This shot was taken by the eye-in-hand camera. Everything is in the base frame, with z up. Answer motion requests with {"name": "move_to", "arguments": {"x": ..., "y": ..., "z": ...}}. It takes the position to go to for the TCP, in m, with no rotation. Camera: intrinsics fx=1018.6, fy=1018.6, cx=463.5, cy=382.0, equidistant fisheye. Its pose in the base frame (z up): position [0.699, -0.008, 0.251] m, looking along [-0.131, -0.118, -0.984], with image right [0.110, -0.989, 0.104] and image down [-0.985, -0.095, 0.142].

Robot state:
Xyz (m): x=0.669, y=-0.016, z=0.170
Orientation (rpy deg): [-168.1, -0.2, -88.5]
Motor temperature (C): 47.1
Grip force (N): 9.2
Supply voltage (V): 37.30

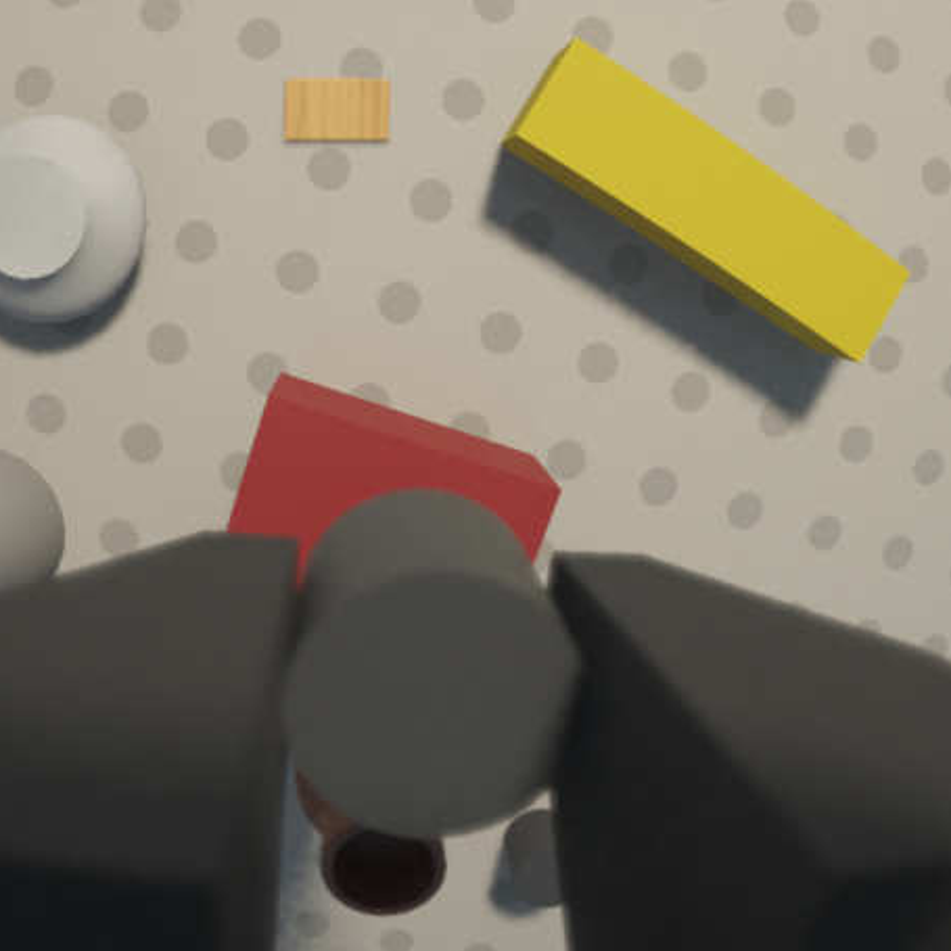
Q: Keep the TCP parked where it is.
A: {"name": "move_to", "arguments": {"x": 0.669, "y": -0.016, "z": 0.170}}
